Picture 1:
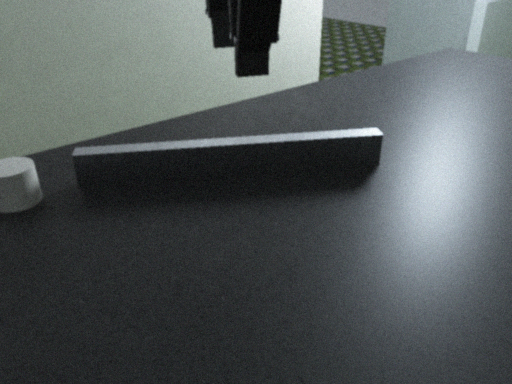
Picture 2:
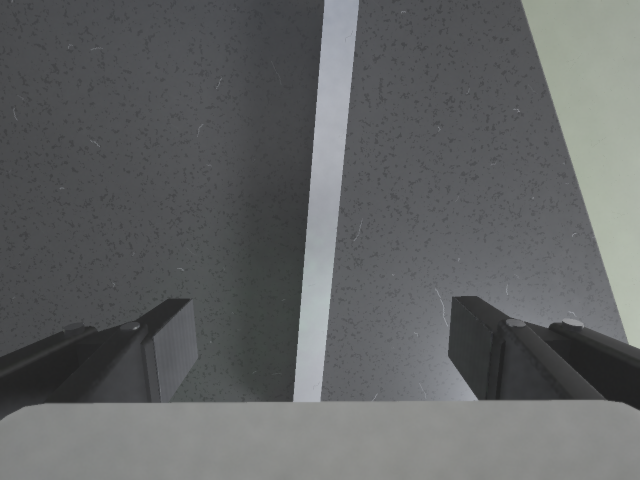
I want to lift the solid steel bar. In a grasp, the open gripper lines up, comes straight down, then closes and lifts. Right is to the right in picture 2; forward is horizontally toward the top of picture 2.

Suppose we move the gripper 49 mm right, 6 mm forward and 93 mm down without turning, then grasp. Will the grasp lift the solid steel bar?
No.
